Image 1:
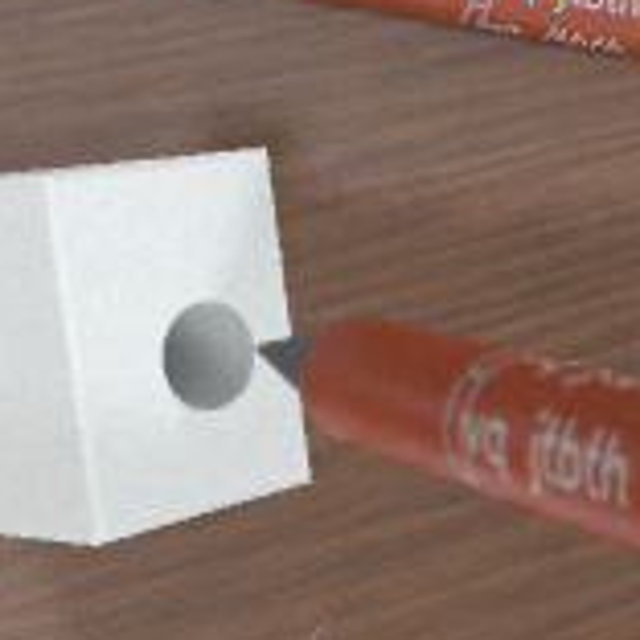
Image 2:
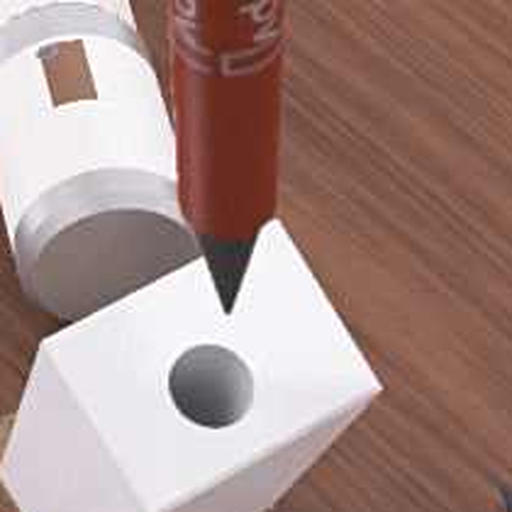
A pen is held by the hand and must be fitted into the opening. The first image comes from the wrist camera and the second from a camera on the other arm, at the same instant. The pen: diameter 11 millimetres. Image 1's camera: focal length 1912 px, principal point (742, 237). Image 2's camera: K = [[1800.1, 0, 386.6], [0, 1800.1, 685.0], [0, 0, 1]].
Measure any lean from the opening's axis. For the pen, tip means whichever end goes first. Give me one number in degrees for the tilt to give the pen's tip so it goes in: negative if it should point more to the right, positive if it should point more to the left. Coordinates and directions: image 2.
+12°
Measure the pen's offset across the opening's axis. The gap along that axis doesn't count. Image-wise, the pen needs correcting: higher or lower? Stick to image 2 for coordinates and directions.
Lower
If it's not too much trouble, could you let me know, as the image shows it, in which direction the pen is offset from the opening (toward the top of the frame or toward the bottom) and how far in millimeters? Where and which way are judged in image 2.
Toward the top of the frame, 5 mm
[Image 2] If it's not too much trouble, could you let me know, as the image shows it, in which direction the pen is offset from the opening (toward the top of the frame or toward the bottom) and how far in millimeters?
Toward the top of the frame, 5 mm
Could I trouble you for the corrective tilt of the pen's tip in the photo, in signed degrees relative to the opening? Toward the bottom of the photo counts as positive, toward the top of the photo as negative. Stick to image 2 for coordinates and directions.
-12°
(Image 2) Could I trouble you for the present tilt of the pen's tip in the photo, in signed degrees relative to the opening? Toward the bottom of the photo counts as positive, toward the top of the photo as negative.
+12°
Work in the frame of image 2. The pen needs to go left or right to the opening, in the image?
Right
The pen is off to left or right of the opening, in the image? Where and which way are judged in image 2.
Left
